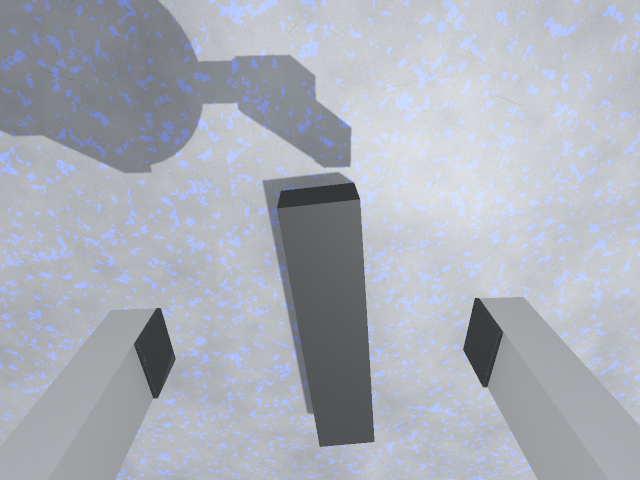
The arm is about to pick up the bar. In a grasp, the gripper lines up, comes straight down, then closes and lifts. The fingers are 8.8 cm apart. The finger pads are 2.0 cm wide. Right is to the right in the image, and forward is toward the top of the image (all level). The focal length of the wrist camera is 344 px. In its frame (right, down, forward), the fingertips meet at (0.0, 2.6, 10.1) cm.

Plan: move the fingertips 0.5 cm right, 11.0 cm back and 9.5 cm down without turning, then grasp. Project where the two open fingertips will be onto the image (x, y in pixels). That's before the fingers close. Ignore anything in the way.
(260, 358) and (388, 354)

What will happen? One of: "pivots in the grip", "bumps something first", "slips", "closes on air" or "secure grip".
secure grip

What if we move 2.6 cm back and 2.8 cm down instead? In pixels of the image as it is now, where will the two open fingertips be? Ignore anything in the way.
(208, 334) and (426, 327)

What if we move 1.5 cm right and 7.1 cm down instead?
(256, 228) and (439, 223)

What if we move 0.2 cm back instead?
(170, 338) and (467, 328)

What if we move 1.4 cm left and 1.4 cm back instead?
(133, 370) and (415, 360)
